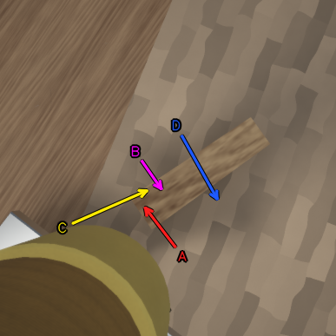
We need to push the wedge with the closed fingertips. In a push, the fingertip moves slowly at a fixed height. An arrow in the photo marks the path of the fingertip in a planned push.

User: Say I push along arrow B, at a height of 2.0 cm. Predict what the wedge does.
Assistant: It slides, and turns counterclockwise by about 15° (seen from above).
